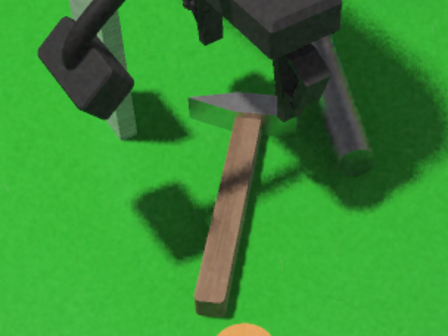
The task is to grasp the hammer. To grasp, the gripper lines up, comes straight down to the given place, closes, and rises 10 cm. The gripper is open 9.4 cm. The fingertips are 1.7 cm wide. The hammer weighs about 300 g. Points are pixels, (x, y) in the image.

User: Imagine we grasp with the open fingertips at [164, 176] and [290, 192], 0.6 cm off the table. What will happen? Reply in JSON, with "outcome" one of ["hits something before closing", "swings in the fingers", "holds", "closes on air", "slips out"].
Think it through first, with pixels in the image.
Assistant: Way in: clear.
The fingers overlap it by 1.0 cm from their tips.
Width at the pads: 2.0 cm
Once gripped, the pads press on it head-on.
Weight: about 300 g
Center of mass: [251, 124], 6.1 cm horizontally from the middle of where it's gripped
The pads can hold that.
Answer: {"outcome": "holds"}
